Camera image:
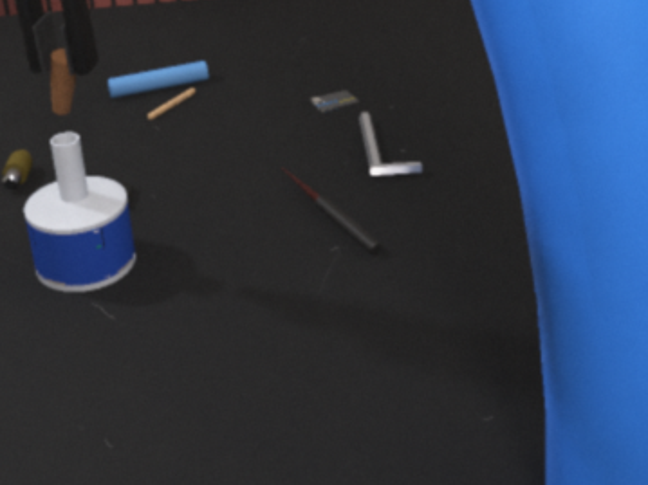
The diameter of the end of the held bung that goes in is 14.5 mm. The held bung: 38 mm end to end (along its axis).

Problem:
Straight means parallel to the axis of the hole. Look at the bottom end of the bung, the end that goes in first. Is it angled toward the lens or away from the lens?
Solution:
away
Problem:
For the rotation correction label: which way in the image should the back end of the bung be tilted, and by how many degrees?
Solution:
Left, 10°
